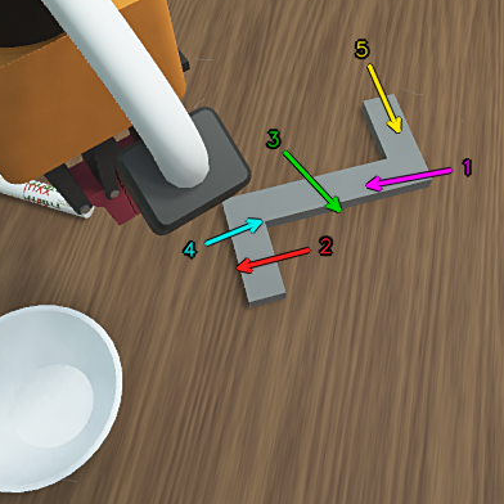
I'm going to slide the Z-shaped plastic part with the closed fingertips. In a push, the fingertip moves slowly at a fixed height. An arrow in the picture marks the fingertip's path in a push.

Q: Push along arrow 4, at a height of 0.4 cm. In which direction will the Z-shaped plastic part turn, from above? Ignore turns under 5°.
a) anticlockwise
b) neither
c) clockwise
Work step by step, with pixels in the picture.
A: The push goes from (206, 243) to (259, 221).
In the picture, it goes mostly right.
The center of mass is at (327, 193).
The push's line passes through the center of mass.
Pushing right, through the center of mass, slides it with almost no turn.
Answer: b
